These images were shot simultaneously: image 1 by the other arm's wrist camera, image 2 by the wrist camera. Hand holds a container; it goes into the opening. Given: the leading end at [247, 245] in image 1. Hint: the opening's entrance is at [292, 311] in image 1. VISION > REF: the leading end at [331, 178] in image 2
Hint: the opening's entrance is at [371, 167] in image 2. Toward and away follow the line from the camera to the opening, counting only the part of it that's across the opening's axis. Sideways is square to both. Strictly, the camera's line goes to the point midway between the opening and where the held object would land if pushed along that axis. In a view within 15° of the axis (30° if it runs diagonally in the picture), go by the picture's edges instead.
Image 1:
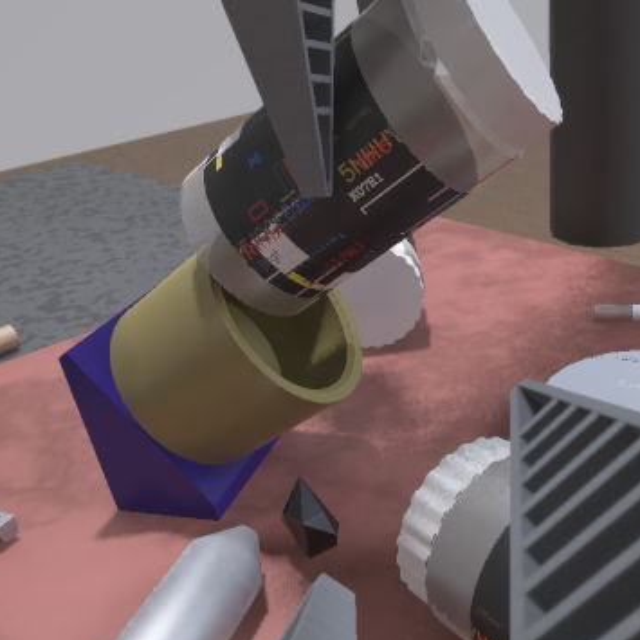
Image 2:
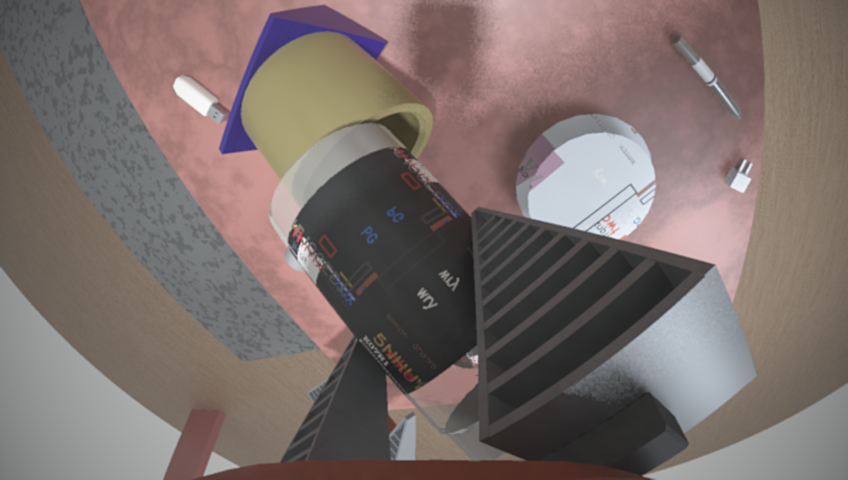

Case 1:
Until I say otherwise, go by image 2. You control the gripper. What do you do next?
Move the container 14.9 mm right and 21.3 mm away from the camera. Then guide it straight in.
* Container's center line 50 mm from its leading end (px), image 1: [356, 157]
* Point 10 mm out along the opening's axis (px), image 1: [312, 297]
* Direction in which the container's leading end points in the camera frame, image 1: [-0.77, 0.40, 0.50]
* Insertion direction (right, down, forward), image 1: [-0.77, 0.40, 0.50]
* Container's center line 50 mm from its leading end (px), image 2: [418, 283]
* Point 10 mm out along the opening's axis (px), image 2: [385, 183]
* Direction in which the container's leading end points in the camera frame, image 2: [-0.65, -0.74, 0.18]
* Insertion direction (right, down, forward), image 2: [-0.65, -0.74, 0.18]
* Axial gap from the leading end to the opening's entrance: 2.5 mm
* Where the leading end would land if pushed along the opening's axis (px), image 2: [327, 174]
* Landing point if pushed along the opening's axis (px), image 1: [242, 249]
